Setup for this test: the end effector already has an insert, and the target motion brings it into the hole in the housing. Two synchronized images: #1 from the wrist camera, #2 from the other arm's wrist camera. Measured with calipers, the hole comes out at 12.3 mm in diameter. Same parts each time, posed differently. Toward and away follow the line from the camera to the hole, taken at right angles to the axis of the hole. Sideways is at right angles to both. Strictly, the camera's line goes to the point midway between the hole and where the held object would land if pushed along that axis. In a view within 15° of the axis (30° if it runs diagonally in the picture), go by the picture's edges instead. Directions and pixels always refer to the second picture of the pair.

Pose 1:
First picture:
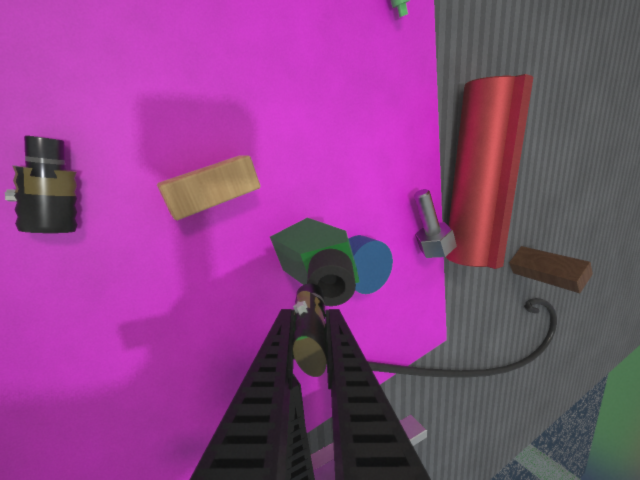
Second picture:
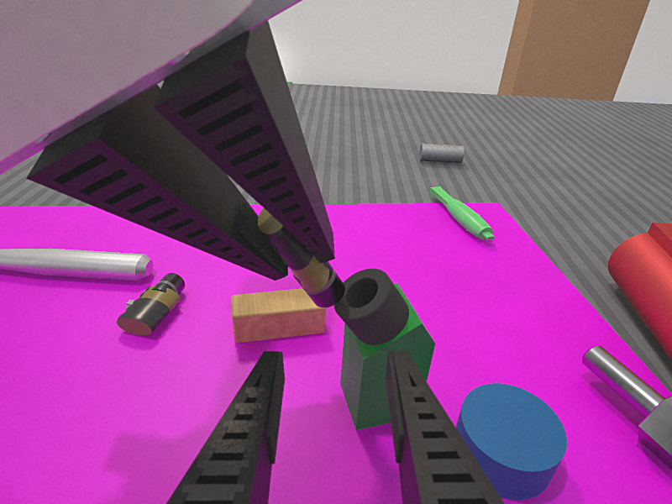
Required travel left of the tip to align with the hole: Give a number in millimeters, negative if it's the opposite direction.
-8.6

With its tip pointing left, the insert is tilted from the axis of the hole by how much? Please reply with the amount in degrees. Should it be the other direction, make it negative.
3
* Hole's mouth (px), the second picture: (360, 292)
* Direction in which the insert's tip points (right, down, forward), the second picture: [0.45, 0.68, 0.58]

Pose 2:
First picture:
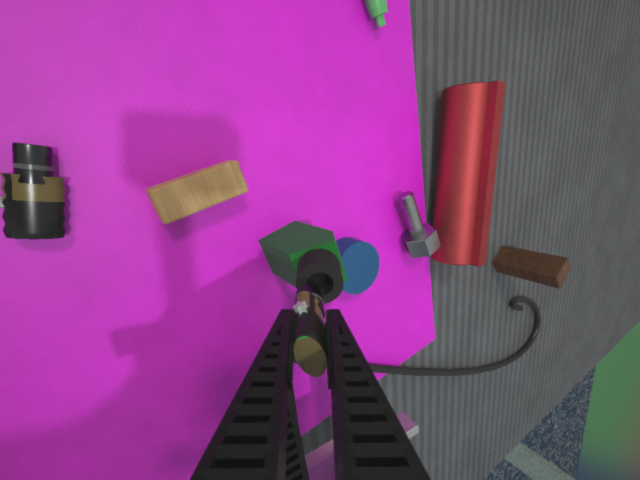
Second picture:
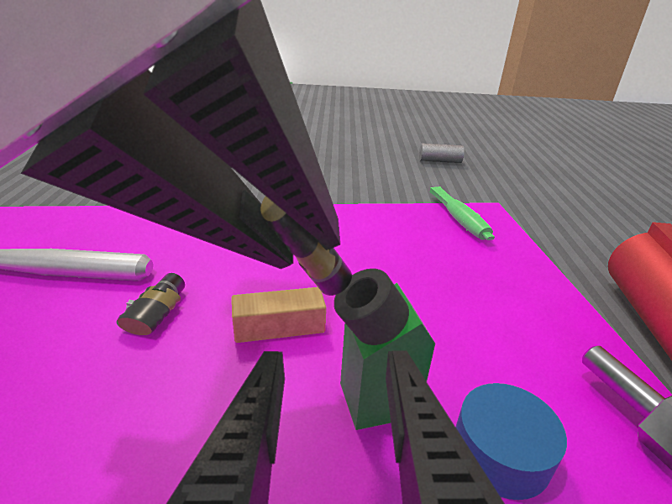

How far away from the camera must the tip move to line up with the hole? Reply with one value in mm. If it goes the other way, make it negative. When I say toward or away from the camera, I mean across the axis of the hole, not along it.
-2.3

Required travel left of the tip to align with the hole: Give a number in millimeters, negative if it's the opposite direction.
-4.2

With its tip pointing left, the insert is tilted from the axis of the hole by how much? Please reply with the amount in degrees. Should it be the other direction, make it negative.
0
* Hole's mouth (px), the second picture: (360, 292)
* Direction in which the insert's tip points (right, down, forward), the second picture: [0.47, 0.65, 0.59]

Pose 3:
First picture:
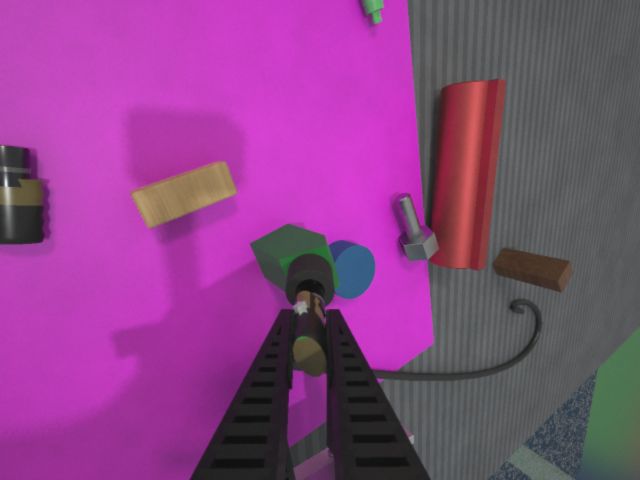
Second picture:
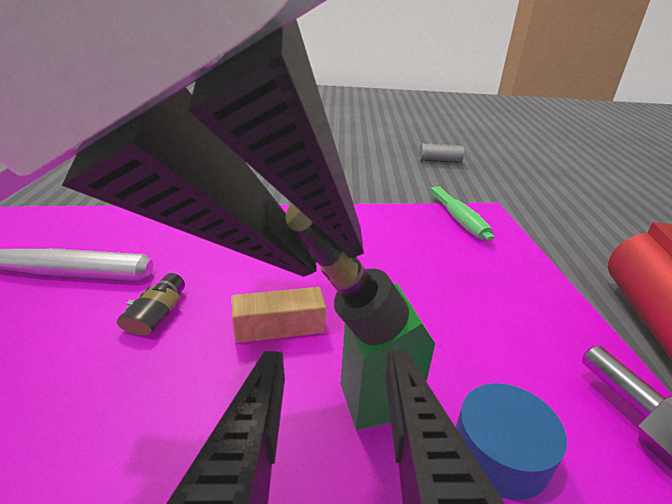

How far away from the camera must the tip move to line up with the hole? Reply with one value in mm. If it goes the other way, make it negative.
0.0

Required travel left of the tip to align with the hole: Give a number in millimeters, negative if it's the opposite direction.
0.0

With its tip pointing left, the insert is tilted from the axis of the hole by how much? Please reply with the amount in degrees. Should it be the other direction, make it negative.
0
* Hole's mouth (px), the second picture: (360, 292)
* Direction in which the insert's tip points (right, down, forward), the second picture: [0.48, 0.65, 0.59]

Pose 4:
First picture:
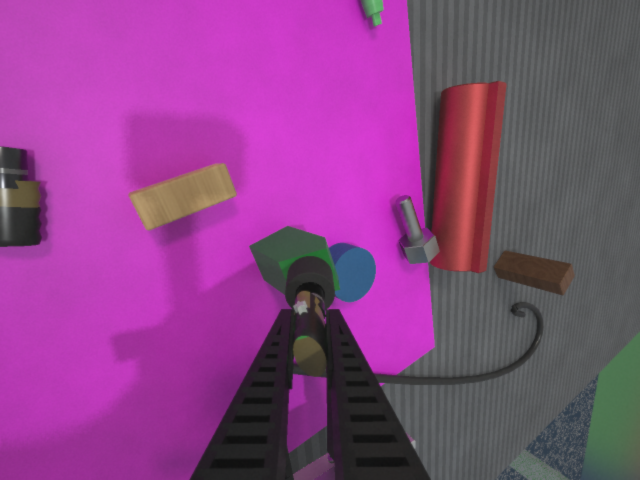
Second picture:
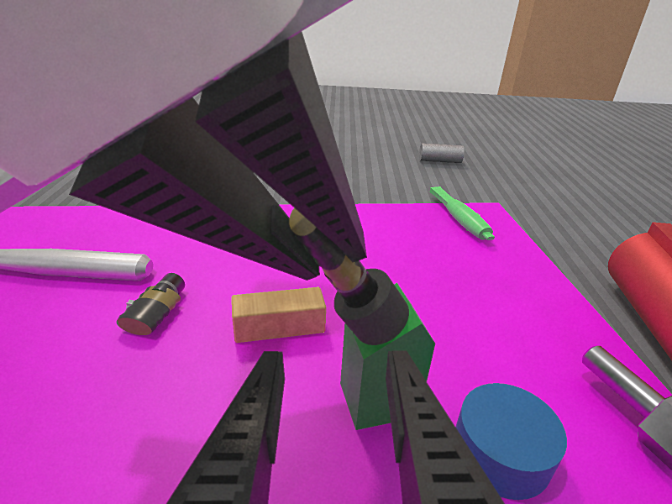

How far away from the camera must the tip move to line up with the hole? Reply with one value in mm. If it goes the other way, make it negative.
-0.1

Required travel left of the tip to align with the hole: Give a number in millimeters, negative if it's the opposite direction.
0.0

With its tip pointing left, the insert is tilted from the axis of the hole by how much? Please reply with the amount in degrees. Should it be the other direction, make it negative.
0
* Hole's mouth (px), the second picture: (360, 292)
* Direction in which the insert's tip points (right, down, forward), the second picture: [0.48, 0.65, 0.59]

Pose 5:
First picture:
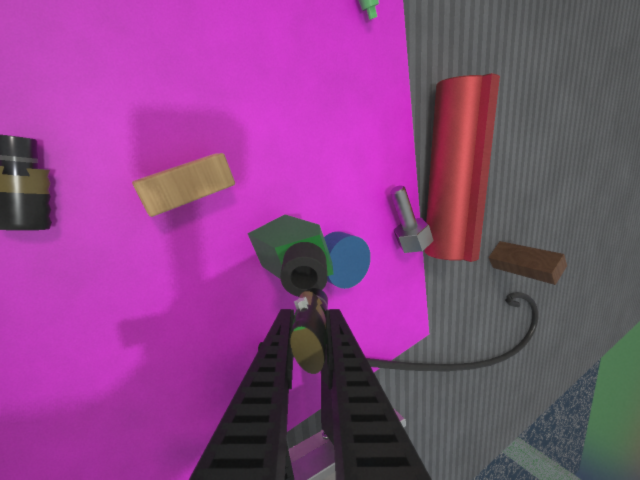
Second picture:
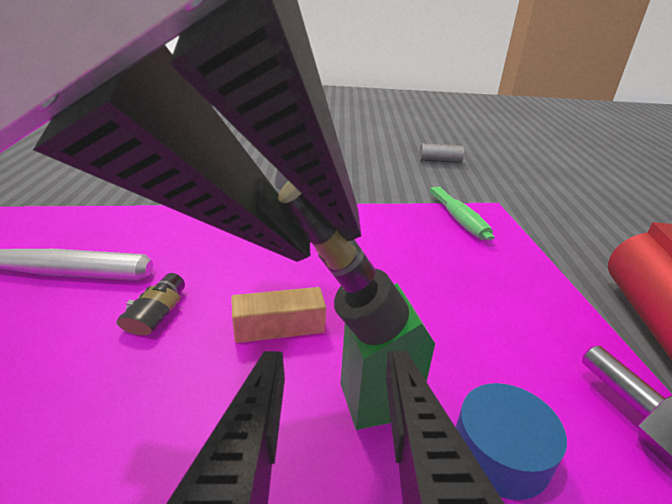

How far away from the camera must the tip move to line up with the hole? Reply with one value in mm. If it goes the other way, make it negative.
6.3

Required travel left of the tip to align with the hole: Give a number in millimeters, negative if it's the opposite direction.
2.3
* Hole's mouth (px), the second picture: (360, 292)
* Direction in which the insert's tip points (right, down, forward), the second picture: [0.53, 0.72, 0.44]
